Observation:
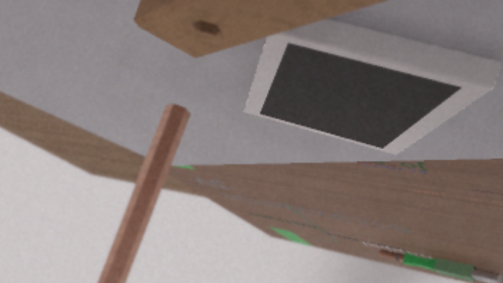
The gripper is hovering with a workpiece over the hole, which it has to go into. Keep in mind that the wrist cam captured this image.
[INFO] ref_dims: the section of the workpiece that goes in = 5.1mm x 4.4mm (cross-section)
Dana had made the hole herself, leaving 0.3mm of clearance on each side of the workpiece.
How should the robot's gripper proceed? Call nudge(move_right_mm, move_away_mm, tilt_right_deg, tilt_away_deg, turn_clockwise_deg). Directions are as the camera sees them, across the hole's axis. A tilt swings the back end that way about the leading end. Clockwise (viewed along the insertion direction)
nudge(0.1, 0.0, 2, 1, -3)
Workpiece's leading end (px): (178, 108)
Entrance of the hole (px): (206, 28)
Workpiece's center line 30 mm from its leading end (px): (122, 254)
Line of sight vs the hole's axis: 67 degrees
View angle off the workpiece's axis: 73 degrees
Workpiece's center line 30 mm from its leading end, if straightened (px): (127, 256)
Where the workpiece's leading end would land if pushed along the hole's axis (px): (206, 28)
